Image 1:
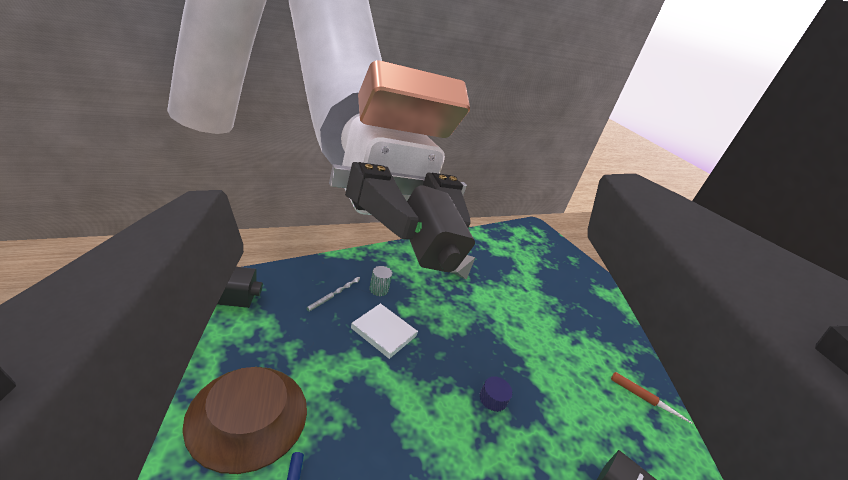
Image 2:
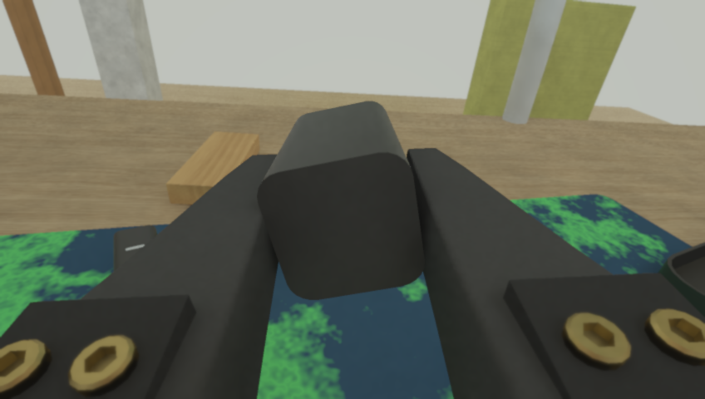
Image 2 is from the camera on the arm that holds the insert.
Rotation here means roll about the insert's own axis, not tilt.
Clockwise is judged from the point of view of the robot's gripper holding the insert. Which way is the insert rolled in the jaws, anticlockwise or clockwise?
anticlockwise
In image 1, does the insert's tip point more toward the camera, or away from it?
toward
